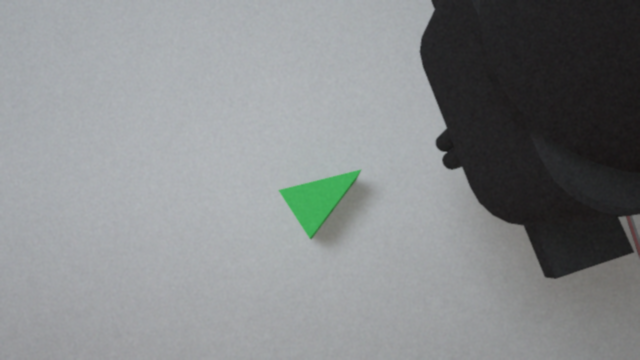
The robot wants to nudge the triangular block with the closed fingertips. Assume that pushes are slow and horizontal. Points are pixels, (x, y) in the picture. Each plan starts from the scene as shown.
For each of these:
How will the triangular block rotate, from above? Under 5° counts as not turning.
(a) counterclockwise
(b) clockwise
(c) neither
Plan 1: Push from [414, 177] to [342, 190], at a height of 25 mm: a
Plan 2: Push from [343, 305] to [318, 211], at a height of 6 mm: b
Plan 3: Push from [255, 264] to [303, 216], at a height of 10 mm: c
